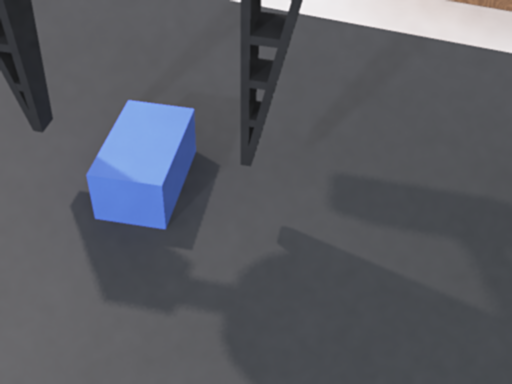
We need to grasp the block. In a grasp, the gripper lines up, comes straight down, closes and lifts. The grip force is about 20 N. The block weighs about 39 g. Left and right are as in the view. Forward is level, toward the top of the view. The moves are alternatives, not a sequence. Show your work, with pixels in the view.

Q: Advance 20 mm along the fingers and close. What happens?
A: Open fingertips: [56, 161] and [242, 192]
Their height above the table: 11 mm
Way in: clear.
The fingers overlap it by 14 mm from their tips.
Width at the pads: 31 mm
Once gripped, the pads press on it head-on.
Weight: about 39 g
Center of mass: [146, 161], 7 mm horizontally from the middle of where it's gripped
The pads can hold that.
Answer: It's held firmly, and lifts cleanly.

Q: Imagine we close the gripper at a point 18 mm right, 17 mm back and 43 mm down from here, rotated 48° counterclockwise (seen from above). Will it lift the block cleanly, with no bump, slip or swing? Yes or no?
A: Open fingertips: [98, 283] and [264, 203]
Their height above the table: -12 mm
Way in: a finger hits the table at [259, 179].
Answer: No

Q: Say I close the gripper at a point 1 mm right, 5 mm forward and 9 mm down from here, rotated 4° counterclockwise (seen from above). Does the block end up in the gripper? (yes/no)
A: Open fingertips: [54, 138] and [247, 159]
Their height above the table: 22 mm
Way in: clear.
The fingers overlap it by 3 mm from their tips.
Width at the pads: 31 mm
Once gripped, the pads press on it head-on.
Weight: about 39 g
Center of mass: [146, 161], 2 mm horizontally from the middle of where it's gripped
The pads can hold that.
Answer: yes

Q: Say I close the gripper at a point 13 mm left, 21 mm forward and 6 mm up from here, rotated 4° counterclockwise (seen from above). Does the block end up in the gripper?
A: Open fingertips: [23, 89] and [214, 109]
Their height above the table: 37 mm
Way in: clear.
Between the pads: nothing. They close 11 mm short of it.
Answer: No.

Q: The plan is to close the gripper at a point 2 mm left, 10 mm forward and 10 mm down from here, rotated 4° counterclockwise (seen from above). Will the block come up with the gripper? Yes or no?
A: Open fingertips: [49, 134] and [239, 156]
Their height above the table: 20 mm
Way in: clear.
The fingers overlap it by 5 mm from their tips.
Width at the pads: 31 mm
Once gripped, the pads press on it head-on.
Weight: about 39 g
Center of mass: [146, 161], 2 mm horizontally from the middle of where it's gripped
The pads can hold that.
Answer: Yes

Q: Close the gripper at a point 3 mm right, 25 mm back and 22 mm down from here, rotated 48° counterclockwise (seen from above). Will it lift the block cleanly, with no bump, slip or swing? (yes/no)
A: Open fingertips: [49, 263] and [234, 181]
Their height above the table: 9 mm
Way in: clear.
The fingers overlap it by 16 mm from their tips.
They meet a corner or a slope.
That's too steep for friction to hold.
Answer: no
